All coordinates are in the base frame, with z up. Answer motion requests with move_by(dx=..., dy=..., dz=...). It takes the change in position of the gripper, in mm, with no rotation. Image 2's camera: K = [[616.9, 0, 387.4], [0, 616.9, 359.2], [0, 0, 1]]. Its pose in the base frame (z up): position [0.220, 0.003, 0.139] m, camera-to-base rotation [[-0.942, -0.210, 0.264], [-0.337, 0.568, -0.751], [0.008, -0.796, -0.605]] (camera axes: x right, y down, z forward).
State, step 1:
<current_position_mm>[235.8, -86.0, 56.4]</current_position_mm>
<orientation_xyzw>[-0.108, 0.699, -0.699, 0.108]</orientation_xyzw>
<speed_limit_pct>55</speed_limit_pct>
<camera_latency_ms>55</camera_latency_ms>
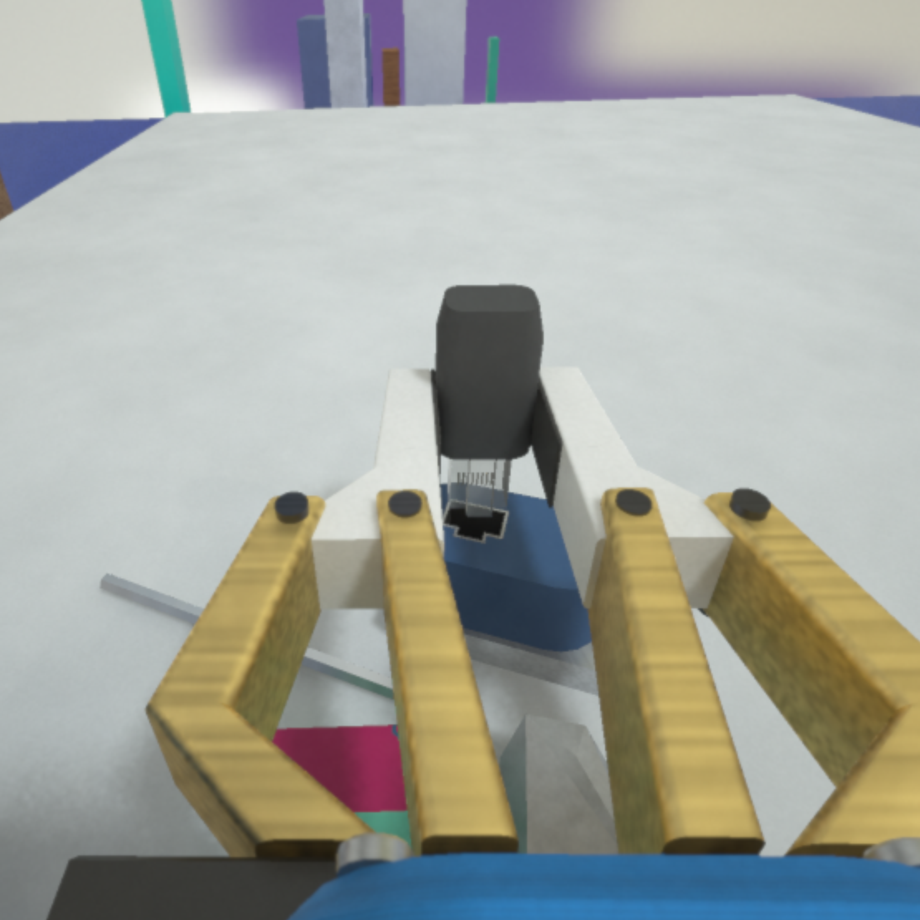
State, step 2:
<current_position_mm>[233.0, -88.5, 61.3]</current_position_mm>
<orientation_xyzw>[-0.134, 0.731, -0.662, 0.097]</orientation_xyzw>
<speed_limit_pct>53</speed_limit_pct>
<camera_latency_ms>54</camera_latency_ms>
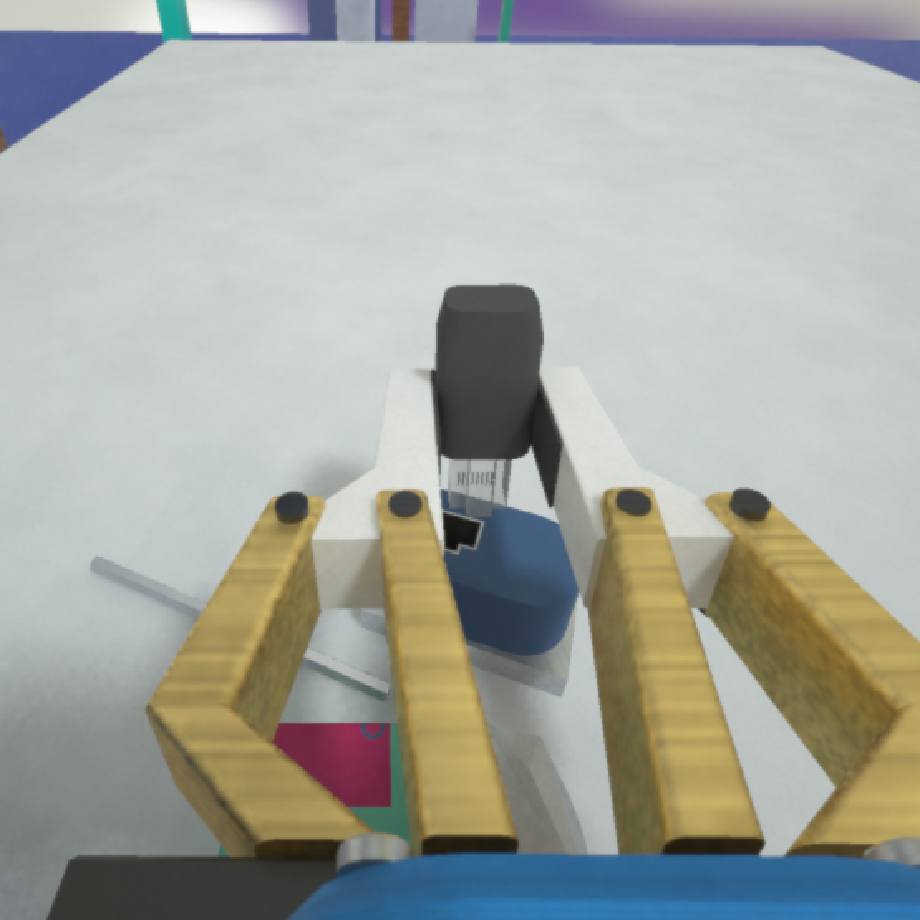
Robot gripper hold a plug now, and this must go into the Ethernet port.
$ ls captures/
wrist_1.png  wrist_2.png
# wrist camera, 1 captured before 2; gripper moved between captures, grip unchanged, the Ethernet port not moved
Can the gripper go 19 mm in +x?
move_by(dx=19.0, dy=0.0, dz=0.0)
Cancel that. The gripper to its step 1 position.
move_by(dx=2.8, dy=2.5, dz=-4.9)
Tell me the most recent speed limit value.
53%
